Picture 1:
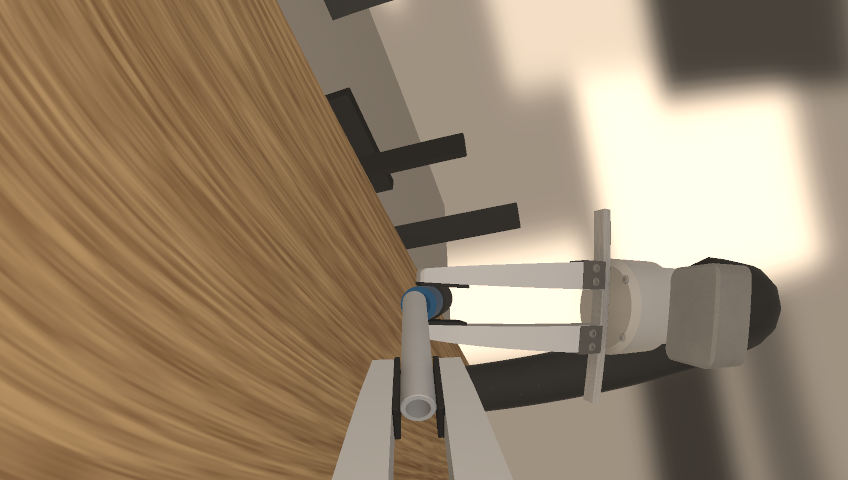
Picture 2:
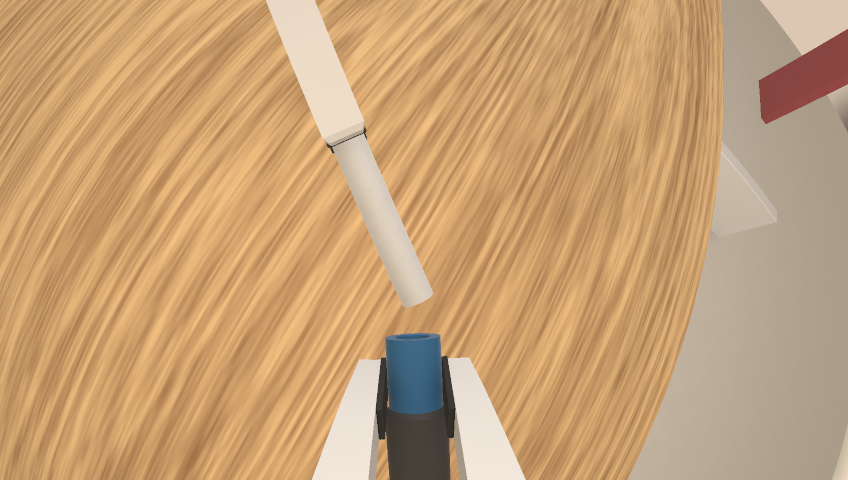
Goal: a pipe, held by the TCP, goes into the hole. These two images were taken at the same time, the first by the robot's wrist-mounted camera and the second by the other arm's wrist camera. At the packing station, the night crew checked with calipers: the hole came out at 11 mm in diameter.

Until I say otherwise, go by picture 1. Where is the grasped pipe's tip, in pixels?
(414, 301)

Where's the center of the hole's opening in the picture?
(418, 304)

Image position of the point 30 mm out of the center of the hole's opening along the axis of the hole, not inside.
(404, 309)

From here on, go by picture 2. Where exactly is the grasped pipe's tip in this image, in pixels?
(417, 299)

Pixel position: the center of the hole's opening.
(412, 336)

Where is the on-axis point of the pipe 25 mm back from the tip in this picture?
(385, 227)

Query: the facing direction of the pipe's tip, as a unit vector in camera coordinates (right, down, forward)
[0.40, 0.91, 0.12]

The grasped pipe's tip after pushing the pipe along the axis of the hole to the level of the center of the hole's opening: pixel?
(419, 336)

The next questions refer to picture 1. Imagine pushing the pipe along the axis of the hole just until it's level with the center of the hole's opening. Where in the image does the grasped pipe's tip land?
(419, 300)

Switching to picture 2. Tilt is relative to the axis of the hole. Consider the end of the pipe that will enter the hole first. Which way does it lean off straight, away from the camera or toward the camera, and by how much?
Away from the camera, 14.1°

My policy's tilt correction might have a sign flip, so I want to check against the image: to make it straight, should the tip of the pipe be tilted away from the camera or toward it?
The tip should be tilted toward the camera.

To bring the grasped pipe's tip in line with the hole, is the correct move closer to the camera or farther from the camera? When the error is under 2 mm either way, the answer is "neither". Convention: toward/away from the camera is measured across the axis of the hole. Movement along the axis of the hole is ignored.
neither

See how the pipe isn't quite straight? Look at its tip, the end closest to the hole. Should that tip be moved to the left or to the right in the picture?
Left

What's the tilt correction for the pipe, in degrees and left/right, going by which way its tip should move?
21.2° left
